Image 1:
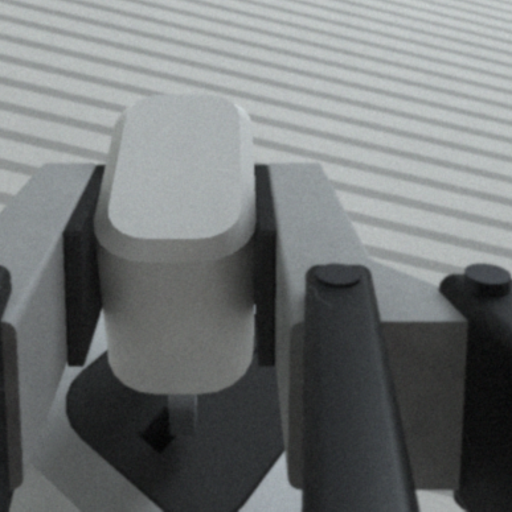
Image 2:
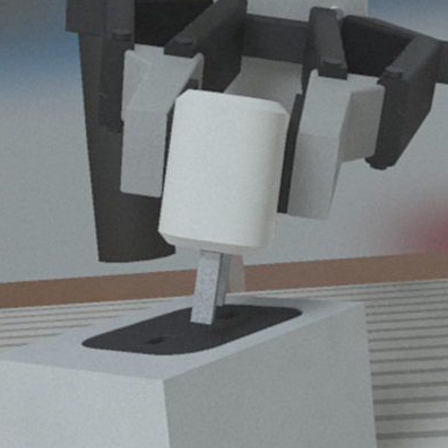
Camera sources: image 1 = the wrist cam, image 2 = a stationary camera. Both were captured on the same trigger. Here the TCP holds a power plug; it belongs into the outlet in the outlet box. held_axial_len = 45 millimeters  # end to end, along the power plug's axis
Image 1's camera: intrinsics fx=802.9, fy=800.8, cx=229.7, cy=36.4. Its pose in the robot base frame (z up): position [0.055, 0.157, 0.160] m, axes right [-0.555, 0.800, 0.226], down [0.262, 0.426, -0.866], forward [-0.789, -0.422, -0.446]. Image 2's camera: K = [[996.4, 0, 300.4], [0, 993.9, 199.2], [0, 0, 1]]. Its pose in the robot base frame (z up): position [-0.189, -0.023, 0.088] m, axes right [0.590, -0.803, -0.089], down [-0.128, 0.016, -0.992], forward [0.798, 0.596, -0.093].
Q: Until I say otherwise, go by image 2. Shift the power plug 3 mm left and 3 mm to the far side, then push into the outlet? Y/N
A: No. Tilt the power plug's rear end 13 degrees left, pivoting on its tip. Roll it 35 degrees clockwise, as seen from its rear end. Then make that move, and slide it straight in.
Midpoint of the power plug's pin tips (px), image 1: (187, 362)
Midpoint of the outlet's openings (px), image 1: (202, 388)
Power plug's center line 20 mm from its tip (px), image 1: (183, 280)
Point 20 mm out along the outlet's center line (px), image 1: (227, 307)
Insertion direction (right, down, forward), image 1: [-0.23, 0.87, 0.45]
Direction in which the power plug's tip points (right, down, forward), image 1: [0.00, 0.87, 0.49]
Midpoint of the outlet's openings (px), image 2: (195, 326)
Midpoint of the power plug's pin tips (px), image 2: (208, 313)
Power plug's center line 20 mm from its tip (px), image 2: (221, 218)
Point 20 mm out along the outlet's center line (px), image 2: (186, 233)
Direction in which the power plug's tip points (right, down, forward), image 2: [-0.14, 0.99, 0.06]
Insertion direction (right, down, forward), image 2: [0.09, 0.99, 0.09]
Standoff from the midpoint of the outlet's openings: 3 mm
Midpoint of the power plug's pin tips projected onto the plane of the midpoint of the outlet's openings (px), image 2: (210, 327)
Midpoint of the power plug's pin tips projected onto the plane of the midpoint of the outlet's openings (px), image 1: (183, 374)
